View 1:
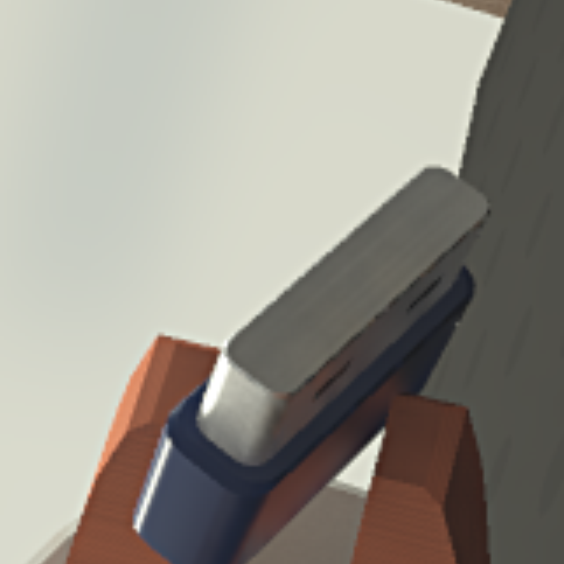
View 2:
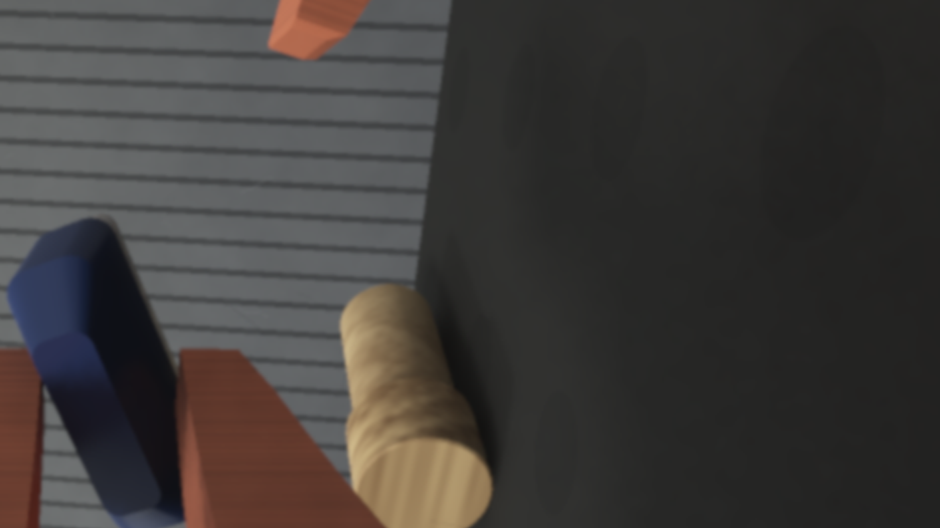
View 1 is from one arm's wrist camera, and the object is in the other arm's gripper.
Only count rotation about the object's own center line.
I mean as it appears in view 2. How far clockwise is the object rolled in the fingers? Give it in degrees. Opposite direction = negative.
-24

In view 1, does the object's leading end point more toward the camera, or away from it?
toward
